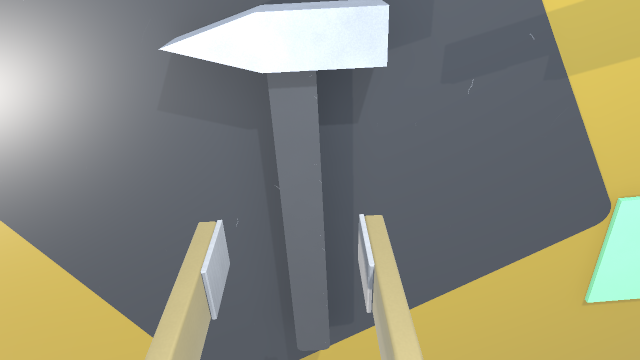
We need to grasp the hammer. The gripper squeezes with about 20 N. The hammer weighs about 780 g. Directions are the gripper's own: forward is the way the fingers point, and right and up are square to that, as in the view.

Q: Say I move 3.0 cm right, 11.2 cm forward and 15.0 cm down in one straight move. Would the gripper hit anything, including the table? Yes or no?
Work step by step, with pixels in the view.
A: Path of the gripper's tip: (292, 239) to (344, 298)
Height above the table: 12.3 cm to 1.1 cm
After 17.0 cm, a finger hits the hammer at (306, 287).
Answer: Yes
